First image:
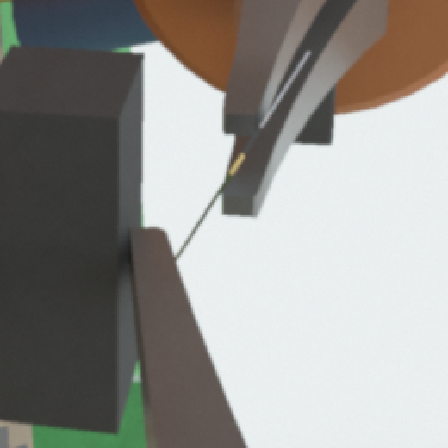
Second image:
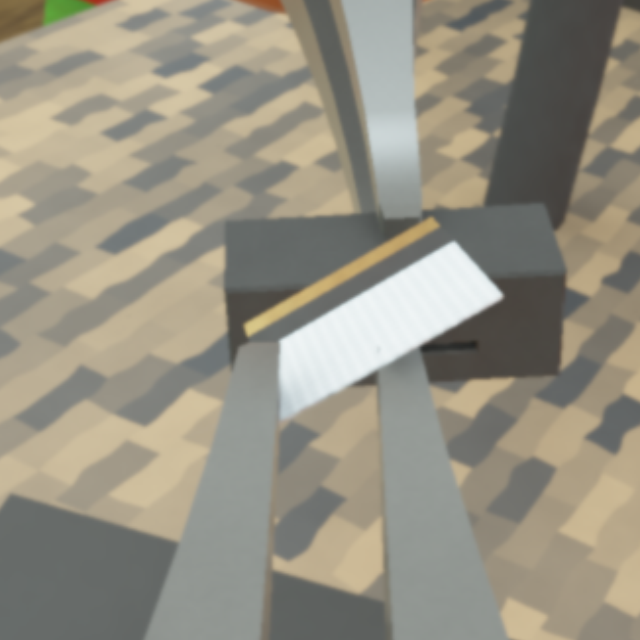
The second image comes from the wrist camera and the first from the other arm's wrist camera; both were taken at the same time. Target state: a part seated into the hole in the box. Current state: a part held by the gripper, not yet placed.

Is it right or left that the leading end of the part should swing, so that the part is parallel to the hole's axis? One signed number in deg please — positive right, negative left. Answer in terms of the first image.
12
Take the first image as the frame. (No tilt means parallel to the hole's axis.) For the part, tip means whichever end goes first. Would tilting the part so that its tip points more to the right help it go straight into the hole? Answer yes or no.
yes
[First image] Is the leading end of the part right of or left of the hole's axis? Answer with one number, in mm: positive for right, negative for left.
14
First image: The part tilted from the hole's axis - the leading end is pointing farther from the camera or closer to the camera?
Farther
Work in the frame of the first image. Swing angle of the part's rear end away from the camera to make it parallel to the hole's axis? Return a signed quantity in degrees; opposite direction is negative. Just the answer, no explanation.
10
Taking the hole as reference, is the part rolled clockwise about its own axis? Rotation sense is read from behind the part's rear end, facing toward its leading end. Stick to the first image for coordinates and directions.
No
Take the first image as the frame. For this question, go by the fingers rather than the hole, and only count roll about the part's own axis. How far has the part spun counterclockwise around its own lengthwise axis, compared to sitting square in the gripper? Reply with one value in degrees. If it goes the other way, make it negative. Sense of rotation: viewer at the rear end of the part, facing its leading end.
29
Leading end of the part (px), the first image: [189, 238]
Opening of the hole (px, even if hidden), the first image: [61, 224]
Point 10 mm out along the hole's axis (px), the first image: [78, 182]
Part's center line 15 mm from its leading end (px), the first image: [233, 169]
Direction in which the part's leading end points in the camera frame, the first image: [-0.44, 0.58, -0.68]
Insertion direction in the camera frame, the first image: [-0.22, 0.53, -0.82]
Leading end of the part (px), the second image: [338, 272]
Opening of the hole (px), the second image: [373, 352]
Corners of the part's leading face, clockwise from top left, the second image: [248, 322], [427, 219], [429, 222], [250, 325]
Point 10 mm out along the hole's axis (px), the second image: [379, 403]
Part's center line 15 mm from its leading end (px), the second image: [363, 315]
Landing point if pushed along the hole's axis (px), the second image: [335, 246]
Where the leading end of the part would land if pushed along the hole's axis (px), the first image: [183, 263]
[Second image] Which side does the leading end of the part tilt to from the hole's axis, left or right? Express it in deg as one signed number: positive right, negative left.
-8
